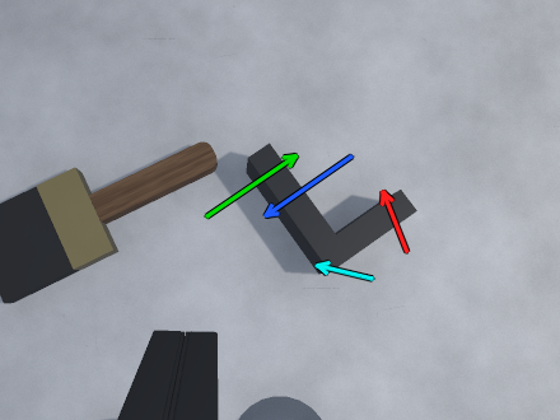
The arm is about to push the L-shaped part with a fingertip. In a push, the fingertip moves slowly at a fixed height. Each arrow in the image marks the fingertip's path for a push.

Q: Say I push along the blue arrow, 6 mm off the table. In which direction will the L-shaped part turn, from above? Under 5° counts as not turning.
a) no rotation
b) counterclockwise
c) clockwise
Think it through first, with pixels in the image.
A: The push goes from (351, 156) to (266, 215).
In the image, it goes mostly left.
The center of mass is at (321, 217).
The push's line passes above the center of mass.
Pushing left, above the center of mass, turns it counterclockwise.
Answer: b
